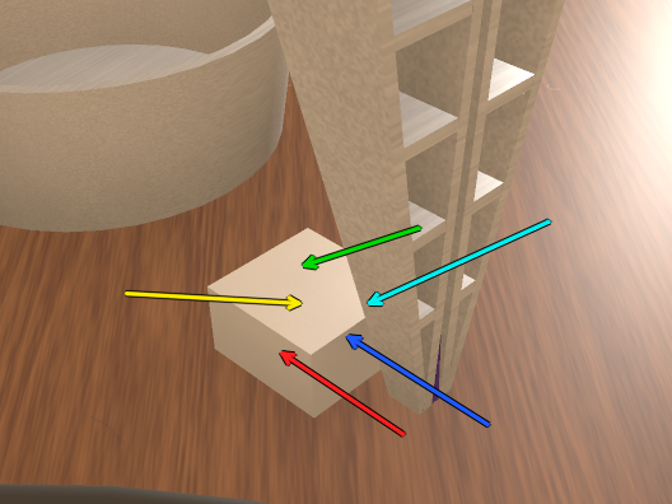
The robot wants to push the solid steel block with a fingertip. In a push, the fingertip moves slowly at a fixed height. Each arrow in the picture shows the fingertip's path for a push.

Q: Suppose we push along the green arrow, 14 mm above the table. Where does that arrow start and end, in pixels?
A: From (419, 228) to (304, 265)

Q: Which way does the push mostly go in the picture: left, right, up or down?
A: left

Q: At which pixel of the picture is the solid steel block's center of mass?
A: (310, 318)

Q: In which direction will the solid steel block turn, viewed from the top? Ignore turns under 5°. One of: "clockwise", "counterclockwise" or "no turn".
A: counterclockwise
